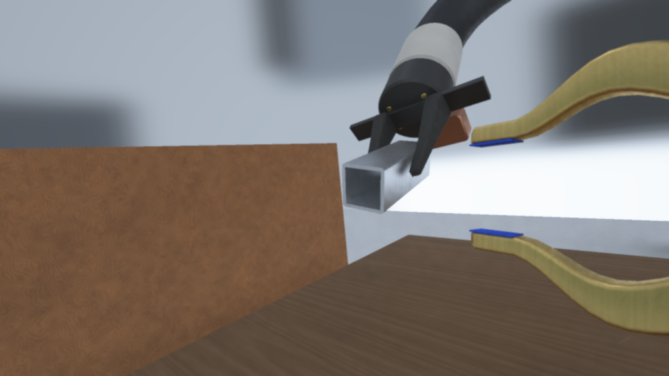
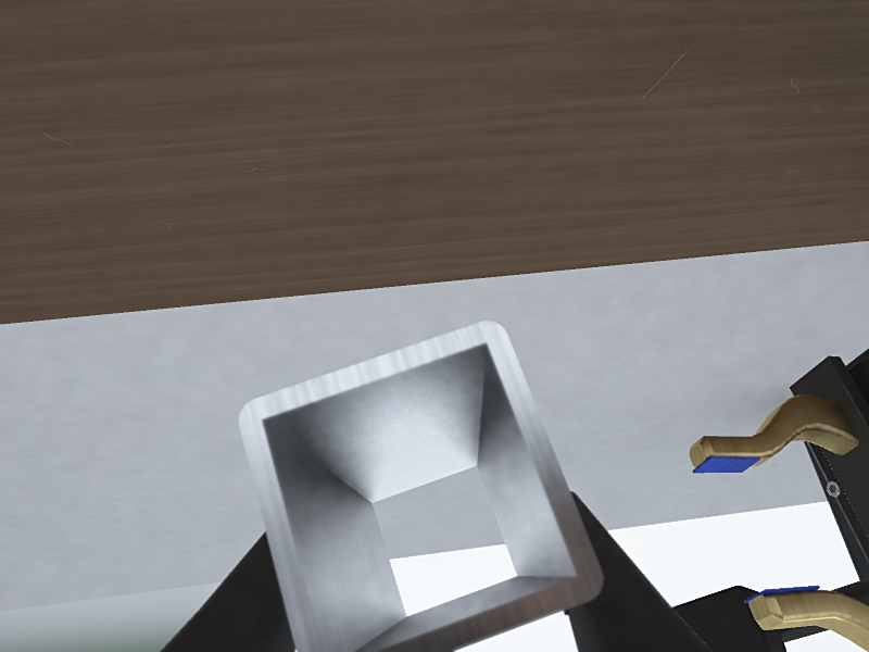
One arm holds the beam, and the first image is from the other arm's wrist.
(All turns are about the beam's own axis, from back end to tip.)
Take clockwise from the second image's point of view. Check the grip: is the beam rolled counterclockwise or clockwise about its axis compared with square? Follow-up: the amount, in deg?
counterclockwise, 19 deg

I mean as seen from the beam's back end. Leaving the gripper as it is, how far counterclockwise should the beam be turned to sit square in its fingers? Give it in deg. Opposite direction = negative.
-19

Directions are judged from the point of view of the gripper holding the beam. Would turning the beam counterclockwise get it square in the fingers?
no

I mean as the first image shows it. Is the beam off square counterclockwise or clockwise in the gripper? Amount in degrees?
clockwise, 19 deg

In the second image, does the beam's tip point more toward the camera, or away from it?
away
